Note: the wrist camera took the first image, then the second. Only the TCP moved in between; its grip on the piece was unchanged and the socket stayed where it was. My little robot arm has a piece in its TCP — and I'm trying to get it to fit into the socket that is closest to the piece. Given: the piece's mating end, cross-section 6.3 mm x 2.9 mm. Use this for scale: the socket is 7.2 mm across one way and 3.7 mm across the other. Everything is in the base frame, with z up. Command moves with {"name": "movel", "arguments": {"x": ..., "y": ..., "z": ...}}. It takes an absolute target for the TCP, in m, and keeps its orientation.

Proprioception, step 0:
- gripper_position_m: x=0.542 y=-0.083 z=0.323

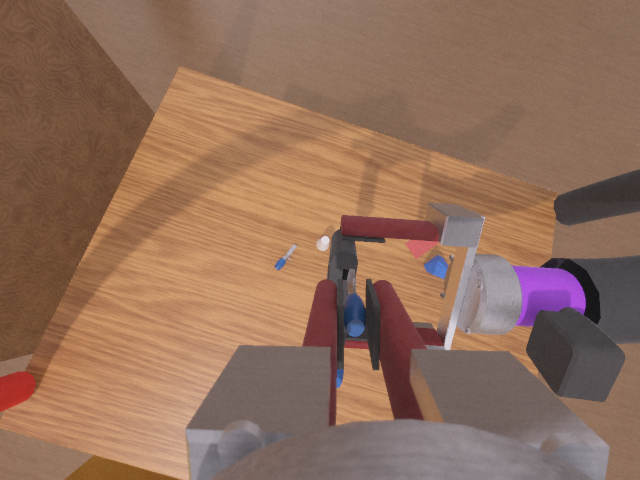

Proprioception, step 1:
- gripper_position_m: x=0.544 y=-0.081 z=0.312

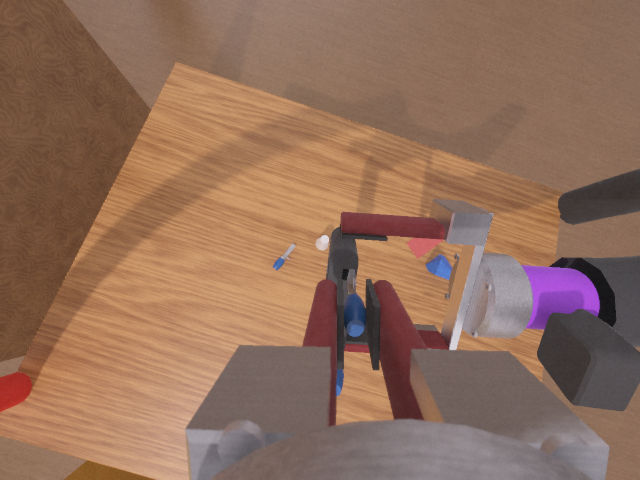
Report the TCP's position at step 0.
x=0.542 y=-0.083 z=0.323

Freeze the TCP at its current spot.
{"name": "movel", "arguments": {"x": 0.544, "y": -0.081, "z": 0.312}}
